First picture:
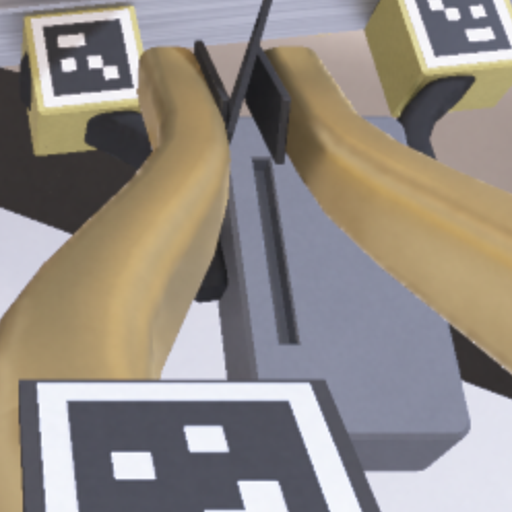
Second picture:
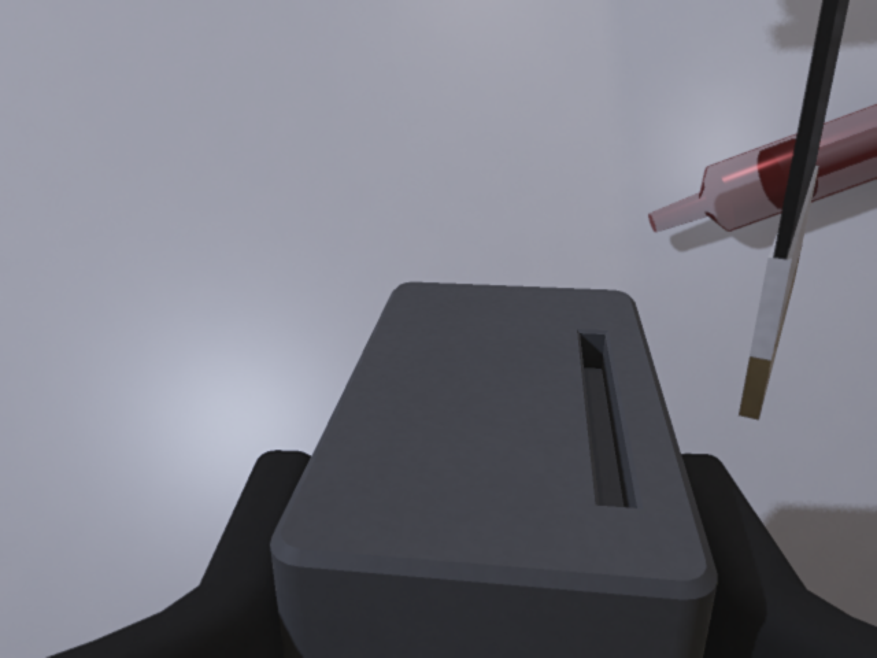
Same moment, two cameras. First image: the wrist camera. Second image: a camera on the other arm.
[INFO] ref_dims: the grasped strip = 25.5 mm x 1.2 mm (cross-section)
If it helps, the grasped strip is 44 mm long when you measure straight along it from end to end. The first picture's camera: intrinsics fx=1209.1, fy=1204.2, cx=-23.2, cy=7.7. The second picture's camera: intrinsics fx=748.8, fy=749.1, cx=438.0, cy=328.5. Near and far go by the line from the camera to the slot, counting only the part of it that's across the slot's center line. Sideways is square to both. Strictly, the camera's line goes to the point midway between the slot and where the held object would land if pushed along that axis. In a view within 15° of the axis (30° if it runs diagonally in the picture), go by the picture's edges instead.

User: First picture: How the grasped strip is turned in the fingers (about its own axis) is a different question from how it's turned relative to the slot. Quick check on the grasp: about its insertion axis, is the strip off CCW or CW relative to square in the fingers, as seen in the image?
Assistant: CW
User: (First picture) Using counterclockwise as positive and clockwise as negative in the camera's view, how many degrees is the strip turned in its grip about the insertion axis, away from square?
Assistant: -20.6°
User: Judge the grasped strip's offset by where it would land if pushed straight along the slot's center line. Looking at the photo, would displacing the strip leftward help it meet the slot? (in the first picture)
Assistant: No
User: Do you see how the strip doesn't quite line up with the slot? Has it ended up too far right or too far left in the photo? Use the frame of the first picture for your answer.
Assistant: It's ended up too far left.
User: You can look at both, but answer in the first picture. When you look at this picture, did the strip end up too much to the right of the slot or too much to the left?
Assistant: left
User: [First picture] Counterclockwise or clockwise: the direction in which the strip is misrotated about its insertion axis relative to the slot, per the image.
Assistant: clockwise
